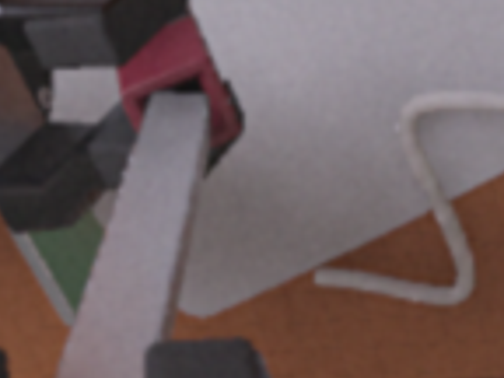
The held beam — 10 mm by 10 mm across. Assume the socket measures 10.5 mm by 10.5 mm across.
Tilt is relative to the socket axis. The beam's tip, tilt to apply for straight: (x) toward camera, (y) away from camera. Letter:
x
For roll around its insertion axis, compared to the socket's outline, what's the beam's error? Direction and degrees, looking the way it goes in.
Clockwise 22°
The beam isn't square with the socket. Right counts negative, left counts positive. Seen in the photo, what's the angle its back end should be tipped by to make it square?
-12°
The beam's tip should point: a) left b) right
a
